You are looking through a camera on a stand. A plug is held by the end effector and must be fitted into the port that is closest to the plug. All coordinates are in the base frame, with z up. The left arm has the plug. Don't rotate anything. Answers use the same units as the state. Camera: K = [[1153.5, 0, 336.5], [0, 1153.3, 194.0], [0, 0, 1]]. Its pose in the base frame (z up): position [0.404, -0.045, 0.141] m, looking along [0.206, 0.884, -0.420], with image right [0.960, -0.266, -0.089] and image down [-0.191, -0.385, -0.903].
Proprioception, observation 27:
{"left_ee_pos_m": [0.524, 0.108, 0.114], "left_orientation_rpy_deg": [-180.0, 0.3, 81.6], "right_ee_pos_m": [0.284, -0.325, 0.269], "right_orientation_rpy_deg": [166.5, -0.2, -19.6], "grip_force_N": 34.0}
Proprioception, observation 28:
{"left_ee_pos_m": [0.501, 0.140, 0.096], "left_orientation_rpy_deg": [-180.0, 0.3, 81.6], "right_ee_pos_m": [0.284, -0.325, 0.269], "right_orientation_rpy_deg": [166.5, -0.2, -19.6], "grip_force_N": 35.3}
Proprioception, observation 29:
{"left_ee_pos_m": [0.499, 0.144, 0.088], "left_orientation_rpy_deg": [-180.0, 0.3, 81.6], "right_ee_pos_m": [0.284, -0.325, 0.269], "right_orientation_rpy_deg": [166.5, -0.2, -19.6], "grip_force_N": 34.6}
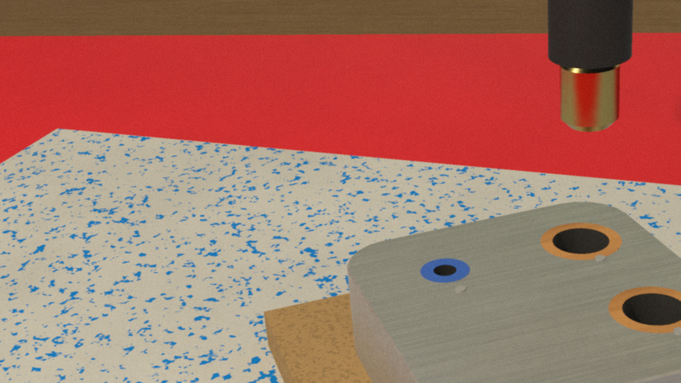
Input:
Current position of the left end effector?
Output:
[0.499, 0.144, 0.088]
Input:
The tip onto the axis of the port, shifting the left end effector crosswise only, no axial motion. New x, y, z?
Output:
[0.498, 0.146, 0.088]
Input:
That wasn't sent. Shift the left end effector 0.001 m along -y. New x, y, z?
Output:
[0.499, 0.143, 0.088]
